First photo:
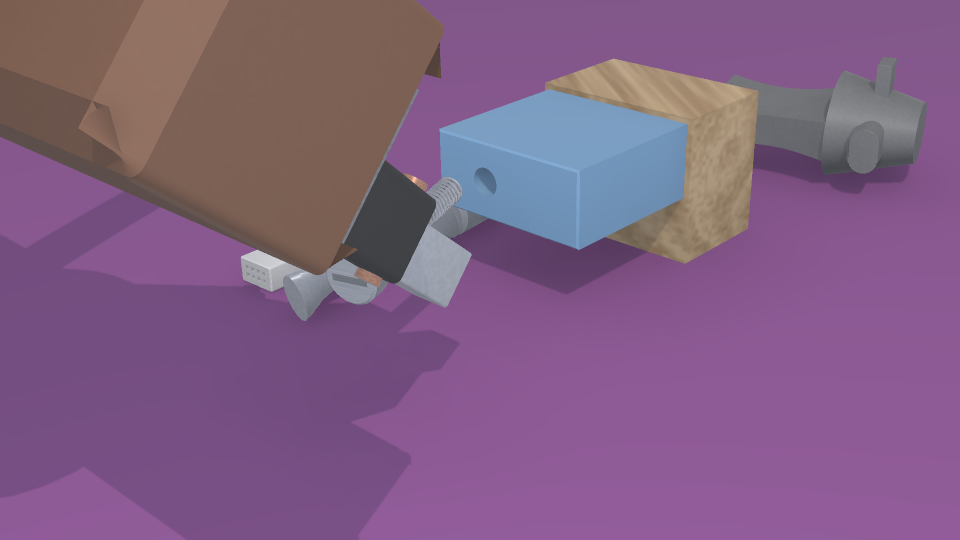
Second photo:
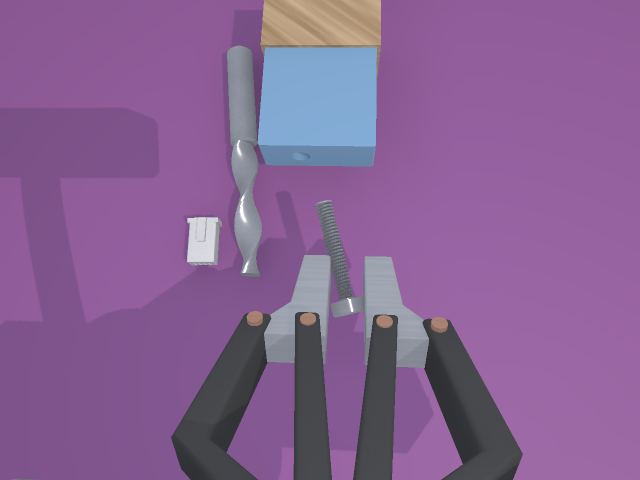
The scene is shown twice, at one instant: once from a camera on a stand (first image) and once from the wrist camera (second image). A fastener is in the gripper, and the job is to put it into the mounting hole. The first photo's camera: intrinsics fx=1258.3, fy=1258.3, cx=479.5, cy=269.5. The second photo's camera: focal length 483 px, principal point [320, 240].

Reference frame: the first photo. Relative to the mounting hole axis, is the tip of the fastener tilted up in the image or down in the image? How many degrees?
up, 13°
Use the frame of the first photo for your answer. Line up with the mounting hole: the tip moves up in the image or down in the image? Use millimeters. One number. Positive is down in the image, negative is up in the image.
1.5
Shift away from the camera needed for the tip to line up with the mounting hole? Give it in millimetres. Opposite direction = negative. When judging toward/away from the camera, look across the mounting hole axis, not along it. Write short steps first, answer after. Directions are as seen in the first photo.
The first photo: tip at [451, 188], mounting hole at [485, 182]
The second photo: tip at [323, 202], mounting hole at [300, 156]
Let g be the gap along the axis, d the offset away from the first photo's camera, and s the offset downward in the first photo
s ≈ -1.5 mm
In the first photo it looks 7.2 mm out along the axis: 0.74 g + 0.68 d = 7.2
In the second photo it looks 8.7 mm across the axis (right is positive): -0.81 d + 0.59 s = 8.7
Solving: g = 20.6 mm, d = -11.8 mm
Answer: 11.8
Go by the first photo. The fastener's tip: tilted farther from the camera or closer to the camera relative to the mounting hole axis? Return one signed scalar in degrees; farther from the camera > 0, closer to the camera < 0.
10
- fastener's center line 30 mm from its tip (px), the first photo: [375, 256]
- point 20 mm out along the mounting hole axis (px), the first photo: [422, 208]
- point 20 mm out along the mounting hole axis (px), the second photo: [298, 207]
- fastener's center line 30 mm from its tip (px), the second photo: [343, 286]
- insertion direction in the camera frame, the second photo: [0.04, -0.97, 0.26]
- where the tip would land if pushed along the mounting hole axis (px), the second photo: [325, 148]
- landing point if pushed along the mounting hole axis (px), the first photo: [515, 162]
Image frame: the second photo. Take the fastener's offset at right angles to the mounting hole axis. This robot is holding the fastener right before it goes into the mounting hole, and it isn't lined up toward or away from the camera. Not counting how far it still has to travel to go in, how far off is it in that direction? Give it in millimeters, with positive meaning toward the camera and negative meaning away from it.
+7.9 mm
